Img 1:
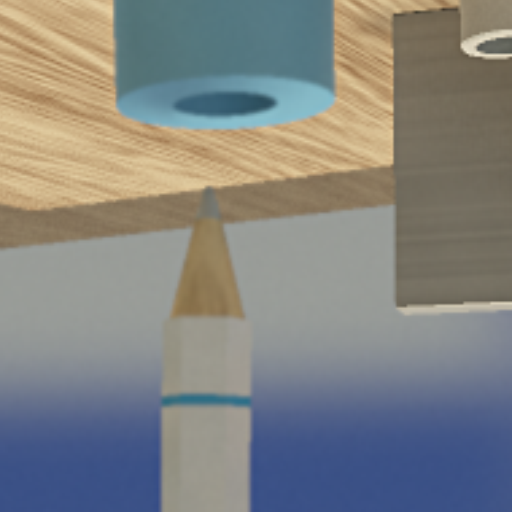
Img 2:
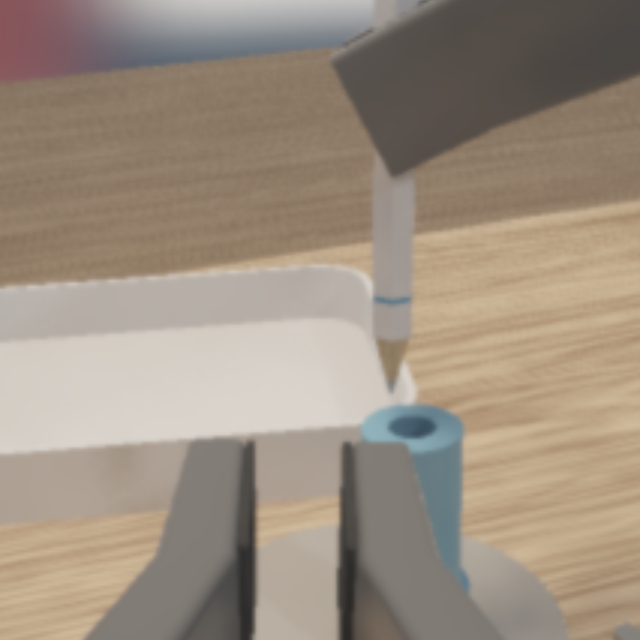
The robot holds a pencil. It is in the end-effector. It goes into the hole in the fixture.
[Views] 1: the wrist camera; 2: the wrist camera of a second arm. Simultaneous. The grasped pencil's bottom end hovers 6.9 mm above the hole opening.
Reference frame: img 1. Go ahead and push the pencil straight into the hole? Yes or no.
No. Tilt the pencil's rear end 2 deg right, pivoting on its leading end. Move the pencil 1.8 mm right and 4.4 mm to the near side. Then push it straight in.
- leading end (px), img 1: [208, 187]
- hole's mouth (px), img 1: [225, 104]
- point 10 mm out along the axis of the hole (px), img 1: [227, 211]
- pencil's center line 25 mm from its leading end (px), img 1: [205, 441]
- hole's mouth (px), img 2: [412, 427]
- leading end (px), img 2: [391, 392]
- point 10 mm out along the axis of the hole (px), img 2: [412, 383]
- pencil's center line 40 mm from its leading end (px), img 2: [393, 200]
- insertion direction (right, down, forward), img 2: [0.05, 0.90, 0.43]
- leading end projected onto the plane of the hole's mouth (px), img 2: [391, 422]
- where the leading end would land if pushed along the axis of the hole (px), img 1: [207, 115]
